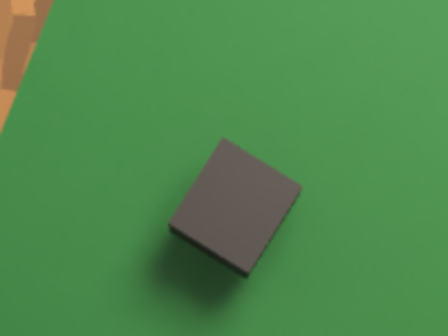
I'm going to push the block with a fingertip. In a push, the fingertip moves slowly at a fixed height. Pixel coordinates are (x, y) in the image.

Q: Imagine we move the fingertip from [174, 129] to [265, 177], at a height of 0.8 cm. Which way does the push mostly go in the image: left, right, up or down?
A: right

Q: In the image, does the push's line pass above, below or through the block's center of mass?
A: Above it

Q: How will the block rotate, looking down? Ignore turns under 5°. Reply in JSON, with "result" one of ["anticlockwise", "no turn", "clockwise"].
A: {"result": "clockwise"}
